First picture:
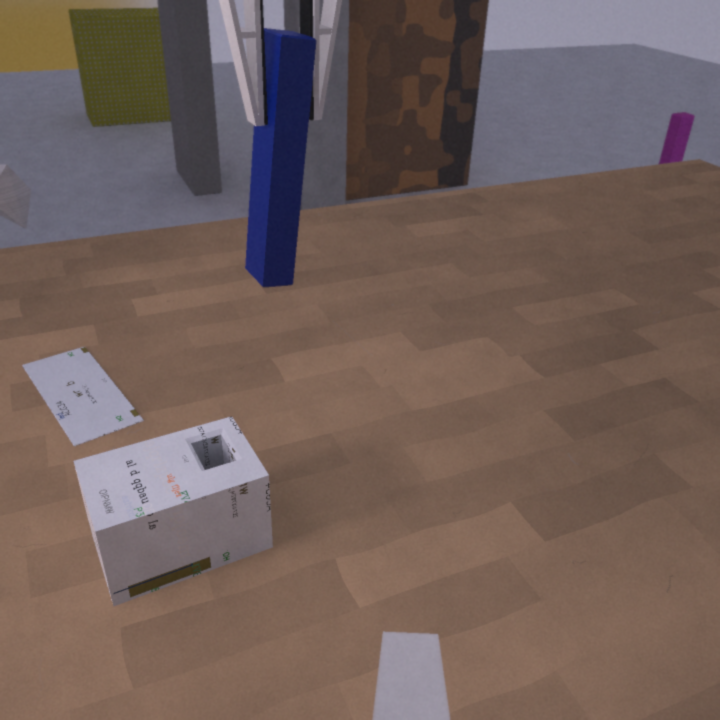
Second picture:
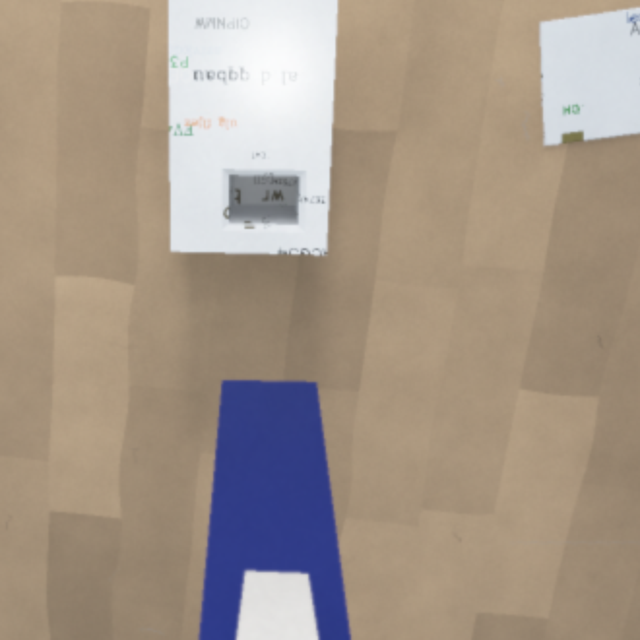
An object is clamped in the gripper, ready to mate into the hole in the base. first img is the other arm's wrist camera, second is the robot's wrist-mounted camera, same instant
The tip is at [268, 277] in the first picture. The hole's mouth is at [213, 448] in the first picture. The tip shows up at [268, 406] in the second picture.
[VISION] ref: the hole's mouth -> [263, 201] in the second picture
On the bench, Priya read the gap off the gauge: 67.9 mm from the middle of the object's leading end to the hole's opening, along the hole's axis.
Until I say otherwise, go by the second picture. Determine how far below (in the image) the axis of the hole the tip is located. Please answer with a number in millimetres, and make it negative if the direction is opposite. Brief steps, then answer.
Tip at [268, 406], hole at [263, 201]
Gap along the axis ≈ 67.9 mm
Pushed straight in, it lands at [270, 303]
Its miss has a component of 102.7 px down in the image
Scale that way ≈ 3.74 px/mm
Offset = 102.7 / 3.74 = 27.5 mm
=> +27.5
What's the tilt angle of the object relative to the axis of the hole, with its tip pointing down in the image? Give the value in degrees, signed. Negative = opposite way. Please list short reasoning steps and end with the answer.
Tip at [268, 406]
30 mm back along its center line: [270, 511]
If it were straight, that would be at [266, 488]
The difference has a component of 23.4 px down in the image
At about 6.0 px/mm, that's 23.4 / 6.0 = 3.9 mm
Its rear end leans asin(3.9 / 30) = 7° that way, so its tip points up in the image
=> -7
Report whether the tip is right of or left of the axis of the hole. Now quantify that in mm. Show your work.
Tip at [268, 406], hole at [263, 201]
Gap along the axis ≈ 67.9 mm
Pushed straight in, it lands at [270, 303]
Its miss has a component of 8.2 px right
Scale that way ≈ 3.83 px/mm
Offset = 8.2 / 3.83 = 2.1 mm
=> 2.1 mm right
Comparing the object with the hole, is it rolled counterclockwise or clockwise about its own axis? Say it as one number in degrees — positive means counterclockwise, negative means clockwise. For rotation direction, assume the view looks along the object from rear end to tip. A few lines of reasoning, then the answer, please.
Across its tip, its midline runs from [225, 405] to [311, 407]
Matched to the hole, that would run from [225, 405] to [311, 407]
So it's rolled about 0°
=> 0
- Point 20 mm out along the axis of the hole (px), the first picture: [208, 408]
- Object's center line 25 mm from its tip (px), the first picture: [273, 210]
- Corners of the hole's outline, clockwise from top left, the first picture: [190, 440], [220, 431], [236, 457], [204, 467]
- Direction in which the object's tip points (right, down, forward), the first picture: [-0.14, 0.87, 0.47]
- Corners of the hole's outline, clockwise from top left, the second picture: [228, 175], [300, 176], [298, 226], [228, 224]
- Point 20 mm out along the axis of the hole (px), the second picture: [262, 214]
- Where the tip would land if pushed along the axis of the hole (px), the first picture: [275, 426]
